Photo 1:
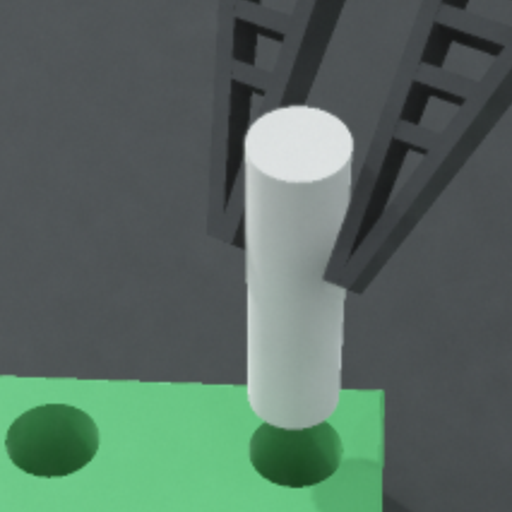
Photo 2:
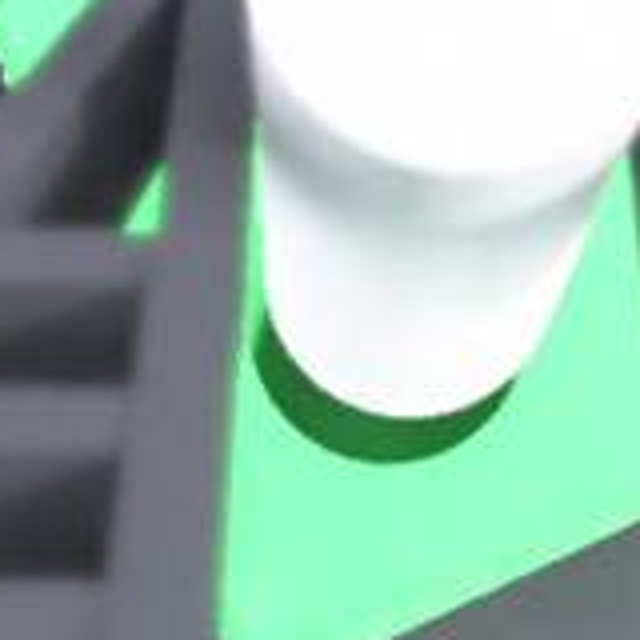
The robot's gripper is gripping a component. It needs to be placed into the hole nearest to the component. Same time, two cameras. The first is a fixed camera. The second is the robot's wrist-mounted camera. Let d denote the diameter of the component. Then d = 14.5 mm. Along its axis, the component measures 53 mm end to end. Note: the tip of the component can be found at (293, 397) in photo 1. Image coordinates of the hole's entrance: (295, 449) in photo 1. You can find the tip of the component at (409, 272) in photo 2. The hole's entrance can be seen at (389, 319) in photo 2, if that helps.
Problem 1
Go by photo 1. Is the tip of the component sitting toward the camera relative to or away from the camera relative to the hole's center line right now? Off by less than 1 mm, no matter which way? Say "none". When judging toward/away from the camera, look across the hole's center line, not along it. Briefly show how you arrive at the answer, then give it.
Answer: Tip at (293, 397), hole at (295, 449)
Gap along the axis ≈ 12.9 mm
Pushed straight in, it lands at (292, 448)
Its miss has a component of 1.2 px away from the camera
Scale that way ≈ 4.79 px/mm
Offset = 1.2 / 4.79 = 0.3 mm
So: none

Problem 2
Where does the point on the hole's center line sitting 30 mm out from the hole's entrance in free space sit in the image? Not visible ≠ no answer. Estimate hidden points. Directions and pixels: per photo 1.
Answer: (298, 325)

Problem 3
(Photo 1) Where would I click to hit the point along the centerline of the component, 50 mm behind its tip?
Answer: (298, 159)

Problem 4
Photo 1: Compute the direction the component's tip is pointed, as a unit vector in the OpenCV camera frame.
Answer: [0.00, 0.52, 0.85]

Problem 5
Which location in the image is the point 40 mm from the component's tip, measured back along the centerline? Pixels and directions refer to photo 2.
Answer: (451, 55)

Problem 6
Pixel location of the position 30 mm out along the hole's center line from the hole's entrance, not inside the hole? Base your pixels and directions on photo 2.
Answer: (411, 195)

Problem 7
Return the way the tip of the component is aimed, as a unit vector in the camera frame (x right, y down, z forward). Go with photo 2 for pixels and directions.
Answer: [-0.08, 0.41, 0.91]

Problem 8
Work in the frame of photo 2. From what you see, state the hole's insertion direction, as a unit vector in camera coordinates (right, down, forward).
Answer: [-0.08, 0.40, 0.91]

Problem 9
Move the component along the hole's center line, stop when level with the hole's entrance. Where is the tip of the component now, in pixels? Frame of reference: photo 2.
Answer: (399, 319)
